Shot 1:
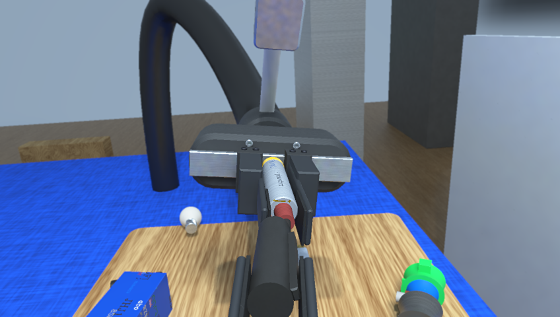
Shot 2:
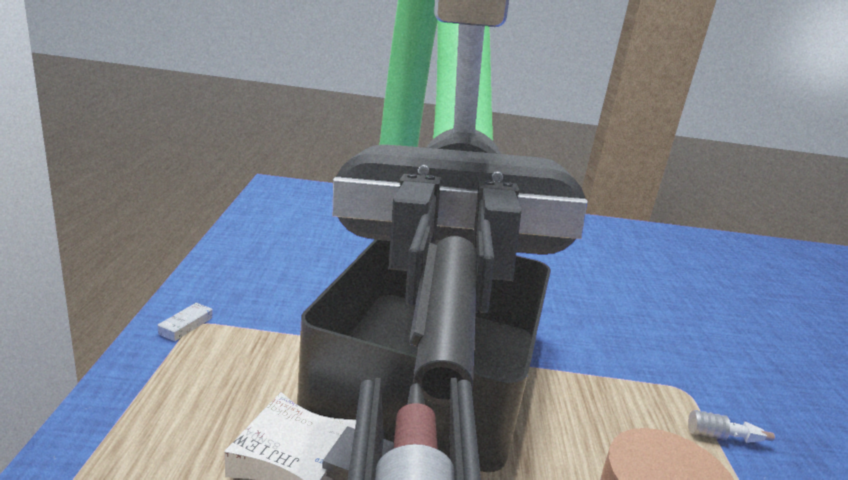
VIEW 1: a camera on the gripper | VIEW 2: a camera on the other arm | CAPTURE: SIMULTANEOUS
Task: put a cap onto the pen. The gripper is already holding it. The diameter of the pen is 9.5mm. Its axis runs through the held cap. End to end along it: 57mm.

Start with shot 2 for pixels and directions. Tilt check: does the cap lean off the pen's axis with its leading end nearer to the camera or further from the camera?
Further
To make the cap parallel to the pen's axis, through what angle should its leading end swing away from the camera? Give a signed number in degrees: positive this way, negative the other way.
-2
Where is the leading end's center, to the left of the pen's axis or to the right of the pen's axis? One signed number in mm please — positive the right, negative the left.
6.2
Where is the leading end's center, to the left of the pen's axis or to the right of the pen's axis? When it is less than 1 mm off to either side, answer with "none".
Right
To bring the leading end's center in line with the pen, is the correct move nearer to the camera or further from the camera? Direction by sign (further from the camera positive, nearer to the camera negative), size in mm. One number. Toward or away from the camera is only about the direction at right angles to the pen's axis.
0.6
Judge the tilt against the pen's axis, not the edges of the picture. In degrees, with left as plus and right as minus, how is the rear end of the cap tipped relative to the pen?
-5°
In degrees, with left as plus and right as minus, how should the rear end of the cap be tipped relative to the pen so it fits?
+5°
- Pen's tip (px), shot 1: (287,231)
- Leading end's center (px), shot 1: (274,230)
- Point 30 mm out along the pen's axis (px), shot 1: (296,266)
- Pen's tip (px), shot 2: (416,388)
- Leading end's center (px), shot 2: (442,383)
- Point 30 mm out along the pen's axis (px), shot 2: (417,314)
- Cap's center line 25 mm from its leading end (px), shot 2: (449,318)
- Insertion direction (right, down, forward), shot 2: [0.00, 0.47, -0.88]
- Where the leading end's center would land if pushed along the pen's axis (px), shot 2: (443,386)
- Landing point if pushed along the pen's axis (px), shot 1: (274,230)
